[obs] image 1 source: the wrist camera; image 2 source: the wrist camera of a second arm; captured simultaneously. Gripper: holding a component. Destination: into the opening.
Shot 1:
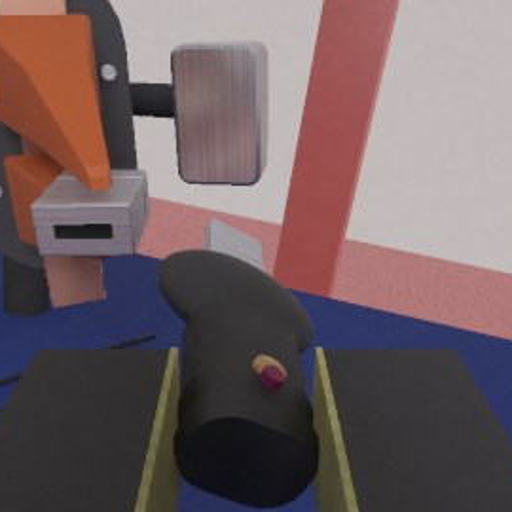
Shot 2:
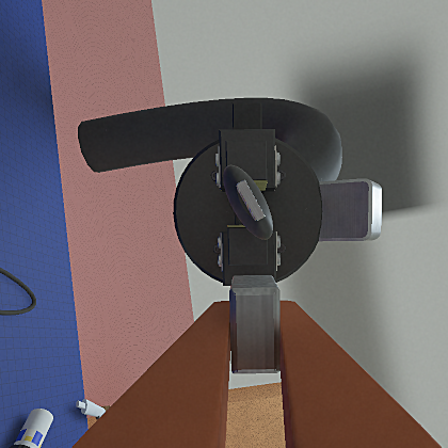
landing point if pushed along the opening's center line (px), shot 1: x=232, y=231
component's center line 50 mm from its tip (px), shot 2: x=246, y=205
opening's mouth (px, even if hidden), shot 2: x=253, y=310
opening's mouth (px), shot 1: x=83, y=231
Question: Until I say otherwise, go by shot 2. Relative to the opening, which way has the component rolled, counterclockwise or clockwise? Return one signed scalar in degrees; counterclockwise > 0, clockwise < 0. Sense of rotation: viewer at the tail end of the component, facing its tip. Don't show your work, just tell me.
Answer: -29.0
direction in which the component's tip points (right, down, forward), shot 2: [0.04, 0.21, -0.98]
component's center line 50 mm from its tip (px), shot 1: x=245, y=420
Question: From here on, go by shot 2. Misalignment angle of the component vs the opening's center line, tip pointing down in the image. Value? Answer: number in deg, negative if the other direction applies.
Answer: +1.4
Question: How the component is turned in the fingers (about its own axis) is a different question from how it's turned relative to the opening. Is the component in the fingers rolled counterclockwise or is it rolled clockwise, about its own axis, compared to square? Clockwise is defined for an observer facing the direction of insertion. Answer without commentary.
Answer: clockwise
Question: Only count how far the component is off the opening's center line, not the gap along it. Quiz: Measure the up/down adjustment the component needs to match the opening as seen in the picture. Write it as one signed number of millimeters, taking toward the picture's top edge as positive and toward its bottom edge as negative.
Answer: -27.3 mm
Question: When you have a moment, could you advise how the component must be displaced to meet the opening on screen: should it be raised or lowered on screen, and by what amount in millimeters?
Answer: Lowered, 27.3 mm
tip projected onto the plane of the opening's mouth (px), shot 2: x=250, y=200
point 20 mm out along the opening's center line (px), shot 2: x=252, y=297
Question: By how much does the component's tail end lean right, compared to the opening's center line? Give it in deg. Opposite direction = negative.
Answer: -1.1
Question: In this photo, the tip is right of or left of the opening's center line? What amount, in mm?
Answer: left, 0.5 mm
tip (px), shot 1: x=232, y=234
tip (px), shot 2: x=250, y=200
